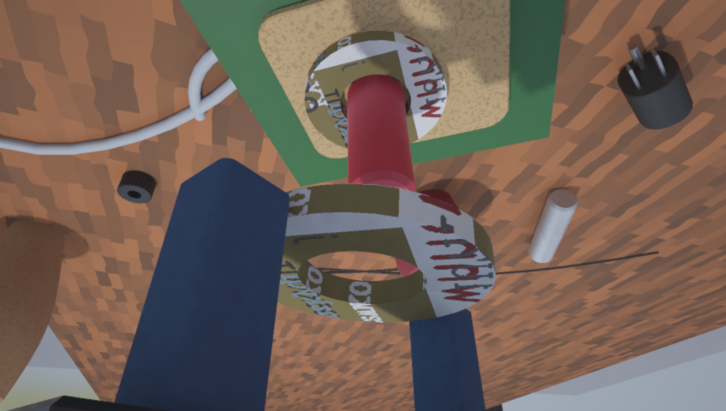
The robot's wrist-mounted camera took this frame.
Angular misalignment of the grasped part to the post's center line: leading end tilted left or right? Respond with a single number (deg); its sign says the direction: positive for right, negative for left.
6
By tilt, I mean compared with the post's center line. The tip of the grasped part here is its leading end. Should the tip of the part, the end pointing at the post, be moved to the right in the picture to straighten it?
No
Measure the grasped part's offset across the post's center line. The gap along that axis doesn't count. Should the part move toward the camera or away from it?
away
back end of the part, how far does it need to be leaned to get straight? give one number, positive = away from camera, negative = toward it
-2°
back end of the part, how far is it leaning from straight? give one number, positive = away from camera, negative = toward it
+2°
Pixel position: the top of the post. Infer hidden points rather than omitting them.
(382, 197)
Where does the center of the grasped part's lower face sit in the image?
(363, 255)
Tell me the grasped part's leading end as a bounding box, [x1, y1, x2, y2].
[239, 182, 491, 300]
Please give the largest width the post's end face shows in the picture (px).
56 px
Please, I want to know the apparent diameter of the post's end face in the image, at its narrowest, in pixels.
33 px
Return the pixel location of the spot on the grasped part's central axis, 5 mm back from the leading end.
(362, 276)
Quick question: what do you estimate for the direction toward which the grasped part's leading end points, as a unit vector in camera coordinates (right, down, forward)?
[0.07, -0.84, 0.54]
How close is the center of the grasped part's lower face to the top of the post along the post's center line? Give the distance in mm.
36.4 mm
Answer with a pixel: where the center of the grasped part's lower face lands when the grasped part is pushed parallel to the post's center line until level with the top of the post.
(359, 136)
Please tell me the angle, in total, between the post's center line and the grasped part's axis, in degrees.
6°
